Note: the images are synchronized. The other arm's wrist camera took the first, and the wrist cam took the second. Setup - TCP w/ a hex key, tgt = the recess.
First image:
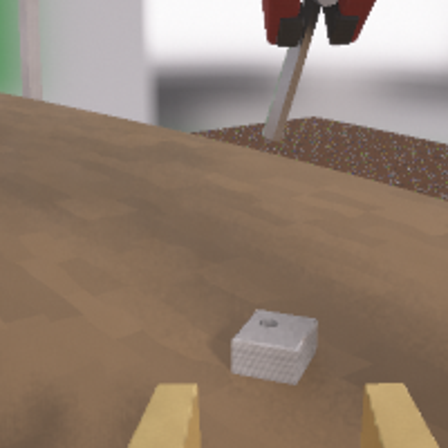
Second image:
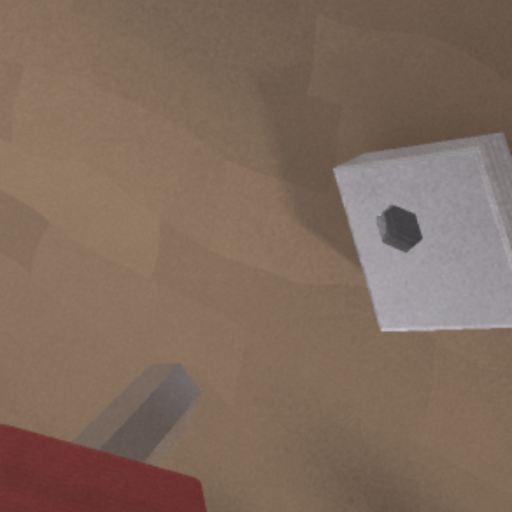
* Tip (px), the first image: (270, 138)
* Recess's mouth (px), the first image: (268, 323)
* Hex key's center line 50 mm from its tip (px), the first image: (311, 6)
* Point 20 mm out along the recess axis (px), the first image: (269, 277)
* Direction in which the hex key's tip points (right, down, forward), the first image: [-0.28, 0.85, 0.45]
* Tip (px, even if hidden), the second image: (171, 391)
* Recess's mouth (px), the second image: (398, 228)
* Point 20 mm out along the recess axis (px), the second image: (352, 258)
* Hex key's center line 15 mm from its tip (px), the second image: (129, 438)
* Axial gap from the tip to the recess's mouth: 74.8 mm
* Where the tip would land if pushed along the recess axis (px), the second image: (400, 235)
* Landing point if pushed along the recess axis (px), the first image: (267, 324)

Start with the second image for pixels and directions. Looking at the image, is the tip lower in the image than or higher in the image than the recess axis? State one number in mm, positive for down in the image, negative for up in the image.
1.2

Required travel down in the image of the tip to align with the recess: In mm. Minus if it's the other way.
-1.2

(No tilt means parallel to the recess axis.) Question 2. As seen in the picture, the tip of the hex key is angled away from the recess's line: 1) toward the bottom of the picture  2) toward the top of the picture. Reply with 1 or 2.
1

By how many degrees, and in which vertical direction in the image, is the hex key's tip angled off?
6° down

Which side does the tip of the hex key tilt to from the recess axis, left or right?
Left

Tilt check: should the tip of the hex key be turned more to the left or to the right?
right
